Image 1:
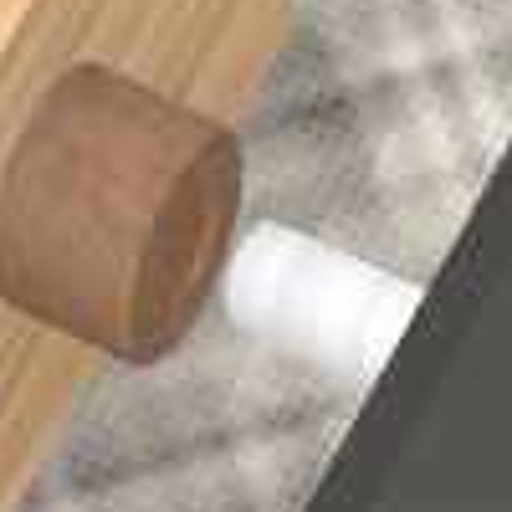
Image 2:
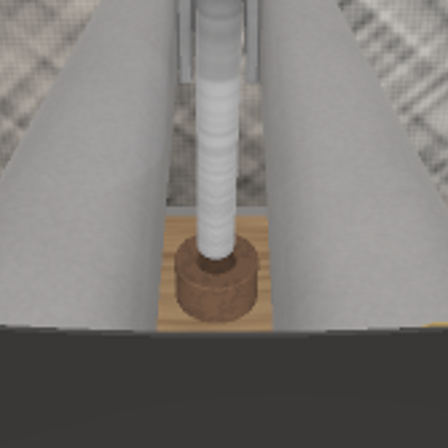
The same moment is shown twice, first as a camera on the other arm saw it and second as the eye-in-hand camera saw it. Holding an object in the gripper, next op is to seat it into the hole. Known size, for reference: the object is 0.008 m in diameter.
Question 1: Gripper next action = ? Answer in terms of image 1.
Swing the object's back end 6° away from the camera, pivoting on its leading end. Move the object 0.6 mm down in the image and 1.1 mm away from the camera. Then push it straight in.
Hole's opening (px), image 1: (186, 250)
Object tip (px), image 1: (252, 273)
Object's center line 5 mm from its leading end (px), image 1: (309, 299)
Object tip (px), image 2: (215, 244)
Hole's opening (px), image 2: (216, 258)
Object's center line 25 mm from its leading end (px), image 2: (216, 166)
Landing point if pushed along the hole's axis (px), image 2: (215, 262)
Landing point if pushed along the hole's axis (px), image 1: (185, 240)
